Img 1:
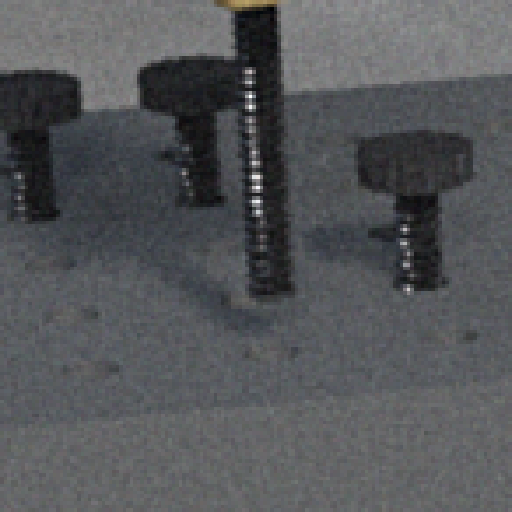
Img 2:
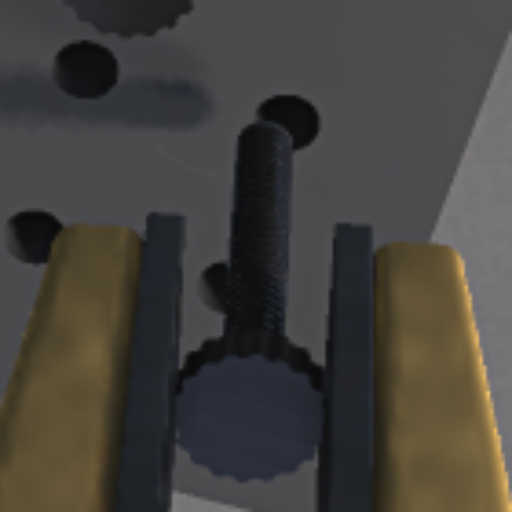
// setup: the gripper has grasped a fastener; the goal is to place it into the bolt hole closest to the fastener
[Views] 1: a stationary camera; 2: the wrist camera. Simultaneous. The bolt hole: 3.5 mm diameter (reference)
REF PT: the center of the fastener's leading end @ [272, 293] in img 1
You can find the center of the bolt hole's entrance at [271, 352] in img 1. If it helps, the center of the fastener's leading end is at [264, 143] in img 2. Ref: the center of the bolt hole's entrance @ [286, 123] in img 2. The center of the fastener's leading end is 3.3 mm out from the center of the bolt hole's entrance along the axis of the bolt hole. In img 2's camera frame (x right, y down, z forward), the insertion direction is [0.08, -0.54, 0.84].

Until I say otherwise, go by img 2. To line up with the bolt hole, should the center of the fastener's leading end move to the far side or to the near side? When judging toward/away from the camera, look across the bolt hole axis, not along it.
Far side

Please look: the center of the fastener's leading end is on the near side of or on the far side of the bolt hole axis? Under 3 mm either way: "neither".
neither

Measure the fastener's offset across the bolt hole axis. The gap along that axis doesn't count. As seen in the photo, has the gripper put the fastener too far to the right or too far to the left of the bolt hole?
It has put it too far to the left.
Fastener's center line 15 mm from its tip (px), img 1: [257, 47]
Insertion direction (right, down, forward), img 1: [0.04, 0.90, 0.43]
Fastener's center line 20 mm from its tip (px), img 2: [252, 368]
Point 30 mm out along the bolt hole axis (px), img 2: [270, 468]
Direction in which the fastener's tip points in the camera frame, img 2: [0.08, -0.54, 0.84]
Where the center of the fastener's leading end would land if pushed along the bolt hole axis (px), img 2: [266, 111]
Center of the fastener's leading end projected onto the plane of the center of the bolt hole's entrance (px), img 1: [275, 346]
